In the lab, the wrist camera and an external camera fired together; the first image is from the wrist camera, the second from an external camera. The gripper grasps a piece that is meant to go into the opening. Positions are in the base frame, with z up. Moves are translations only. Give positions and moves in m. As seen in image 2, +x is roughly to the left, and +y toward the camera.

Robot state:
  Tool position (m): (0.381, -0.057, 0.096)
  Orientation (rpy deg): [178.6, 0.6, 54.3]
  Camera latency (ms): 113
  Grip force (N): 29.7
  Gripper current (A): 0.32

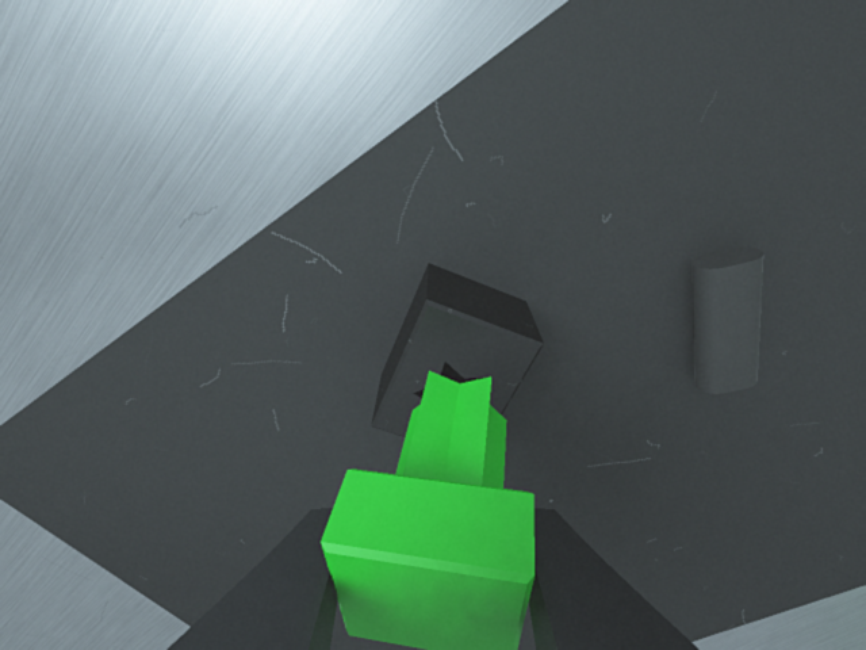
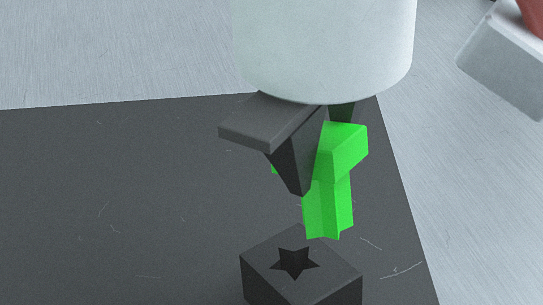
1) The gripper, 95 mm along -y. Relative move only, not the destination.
(0.000, -0.095, 0.000)
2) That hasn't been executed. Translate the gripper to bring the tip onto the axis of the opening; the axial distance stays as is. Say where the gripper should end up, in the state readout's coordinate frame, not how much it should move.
(0.397, -0.068, 0.096)
